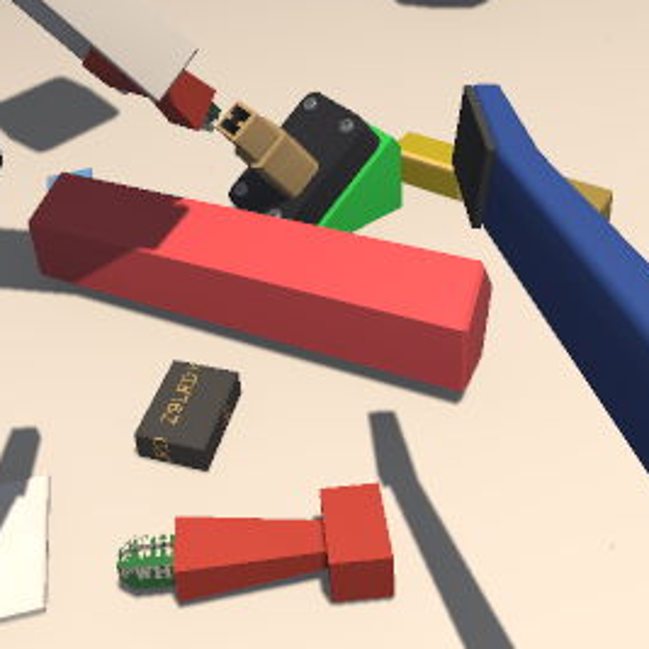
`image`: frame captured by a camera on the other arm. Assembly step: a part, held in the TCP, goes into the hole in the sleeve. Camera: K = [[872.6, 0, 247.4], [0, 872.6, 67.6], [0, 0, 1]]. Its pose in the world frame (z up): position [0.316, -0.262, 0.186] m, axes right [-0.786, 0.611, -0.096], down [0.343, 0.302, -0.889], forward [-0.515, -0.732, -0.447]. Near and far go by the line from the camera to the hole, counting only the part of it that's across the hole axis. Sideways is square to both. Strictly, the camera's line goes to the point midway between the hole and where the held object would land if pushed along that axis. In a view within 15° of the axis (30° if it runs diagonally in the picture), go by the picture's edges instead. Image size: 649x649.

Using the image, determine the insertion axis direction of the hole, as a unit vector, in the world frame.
[-0.57, 0.05, -0.82]
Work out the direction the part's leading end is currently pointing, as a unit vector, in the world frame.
[-0.58, -0.29, -0.77]
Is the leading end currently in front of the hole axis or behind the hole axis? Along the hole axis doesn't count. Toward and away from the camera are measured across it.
In front
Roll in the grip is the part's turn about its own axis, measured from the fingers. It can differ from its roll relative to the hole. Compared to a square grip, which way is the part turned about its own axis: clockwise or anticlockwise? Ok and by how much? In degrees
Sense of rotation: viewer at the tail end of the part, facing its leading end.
Hard to tell from this view: somewhere between 23° clockwise and 14° anticlockwise. I'd look again from closer, or from another side.
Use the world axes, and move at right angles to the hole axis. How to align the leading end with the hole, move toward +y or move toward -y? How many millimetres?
3 mm -y
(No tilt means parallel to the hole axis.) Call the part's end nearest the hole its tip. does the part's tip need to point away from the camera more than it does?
no
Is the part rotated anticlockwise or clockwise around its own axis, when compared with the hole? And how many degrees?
Hard to tell from this view: probably between 2° clockwise and 36° anticlockwise. I'd look again from closer, or from another side.
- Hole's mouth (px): (235, 119)
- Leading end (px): (210, 122)
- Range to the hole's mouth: 27.0 cm
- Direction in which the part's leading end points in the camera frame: [0.35, 0.40, 0.85]
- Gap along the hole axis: 10 mm
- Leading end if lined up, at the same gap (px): (217, 103)
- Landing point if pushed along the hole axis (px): (228, 138)
